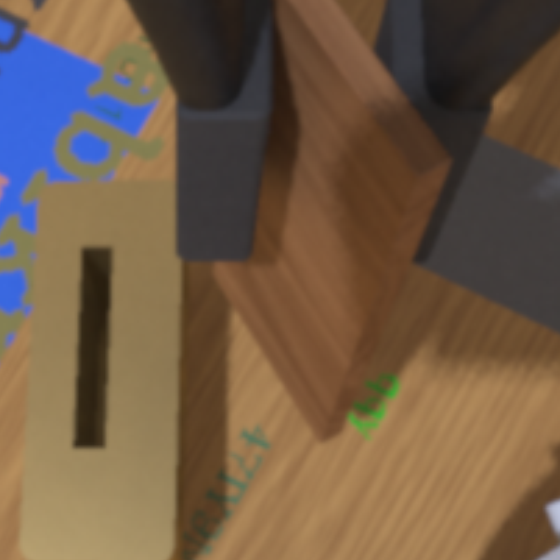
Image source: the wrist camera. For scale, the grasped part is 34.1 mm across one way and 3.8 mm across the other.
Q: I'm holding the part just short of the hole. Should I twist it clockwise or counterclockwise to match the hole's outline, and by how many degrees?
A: Clockwise, 30 degrees.
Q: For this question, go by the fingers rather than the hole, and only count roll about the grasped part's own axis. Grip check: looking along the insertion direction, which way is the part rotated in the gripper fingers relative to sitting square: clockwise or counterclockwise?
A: Counterclockwise
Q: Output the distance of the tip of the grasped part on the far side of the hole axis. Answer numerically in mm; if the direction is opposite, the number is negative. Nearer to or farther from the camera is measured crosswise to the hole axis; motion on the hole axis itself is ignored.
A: -6.7
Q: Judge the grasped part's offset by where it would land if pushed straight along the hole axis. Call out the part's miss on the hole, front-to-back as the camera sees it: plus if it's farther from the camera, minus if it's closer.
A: -6.7 mm
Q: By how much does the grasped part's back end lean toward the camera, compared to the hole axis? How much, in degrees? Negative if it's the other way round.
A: -5
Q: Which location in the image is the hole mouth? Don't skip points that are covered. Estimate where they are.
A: (93, 345)
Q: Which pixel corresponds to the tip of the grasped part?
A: (275, 353)
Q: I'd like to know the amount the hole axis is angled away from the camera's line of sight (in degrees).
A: 22 deg
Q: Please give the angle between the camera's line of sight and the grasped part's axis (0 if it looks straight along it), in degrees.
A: 26 deg
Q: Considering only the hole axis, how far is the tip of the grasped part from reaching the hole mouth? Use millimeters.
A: 3.5 mm
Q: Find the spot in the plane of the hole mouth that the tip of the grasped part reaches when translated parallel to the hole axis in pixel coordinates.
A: (274, 360)
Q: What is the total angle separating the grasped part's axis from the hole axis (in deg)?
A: 6 deg
